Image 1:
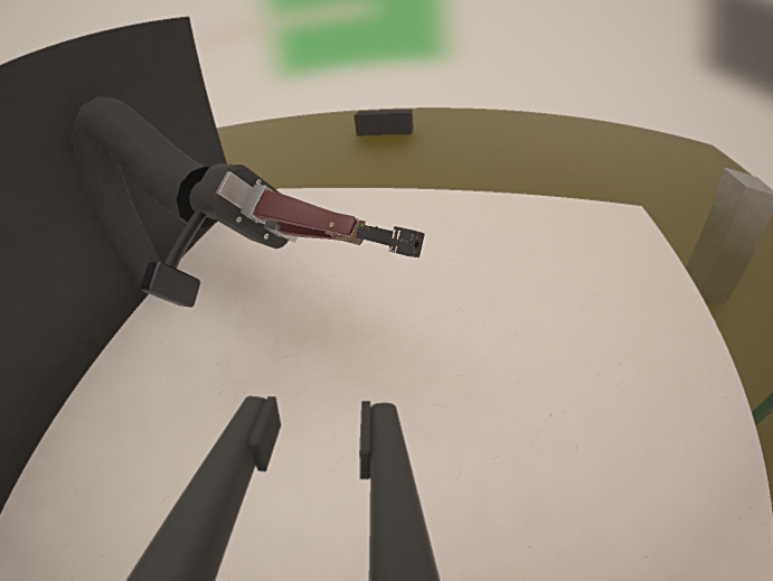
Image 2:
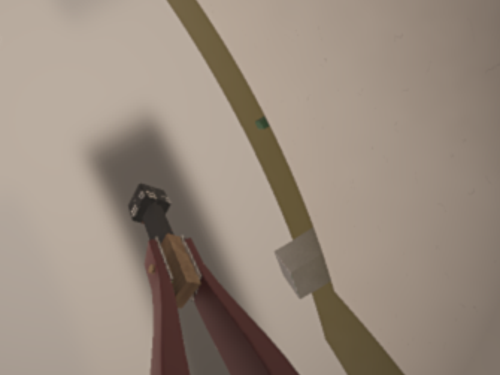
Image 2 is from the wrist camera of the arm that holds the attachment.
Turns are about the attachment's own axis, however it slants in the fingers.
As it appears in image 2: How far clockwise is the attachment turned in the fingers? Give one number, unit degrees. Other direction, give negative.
19

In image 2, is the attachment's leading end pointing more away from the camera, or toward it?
away

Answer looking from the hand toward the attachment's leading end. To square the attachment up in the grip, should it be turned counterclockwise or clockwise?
counterclockwise

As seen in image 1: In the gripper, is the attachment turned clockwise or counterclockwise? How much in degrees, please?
counterclockwise, 19°

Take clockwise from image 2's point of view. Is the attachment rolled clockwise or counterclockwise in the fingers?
clockwise
